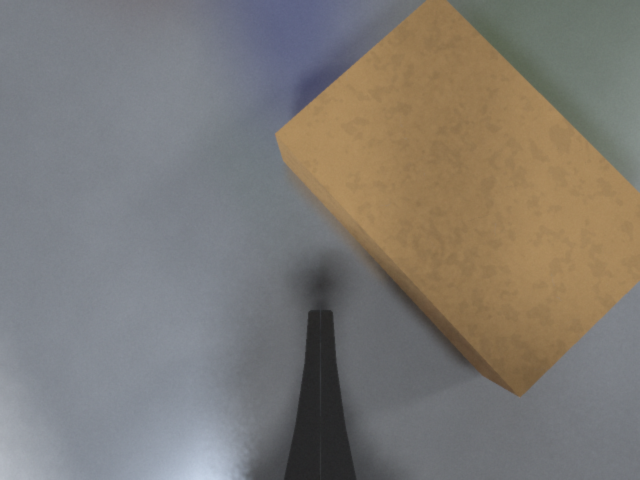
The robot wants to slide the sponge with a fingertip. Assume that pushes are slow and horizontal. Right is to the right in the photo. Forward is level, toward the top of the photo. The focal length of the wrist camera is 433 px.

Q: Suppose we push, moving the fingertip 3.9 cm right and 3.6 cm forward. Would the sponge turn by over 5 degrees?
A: No.
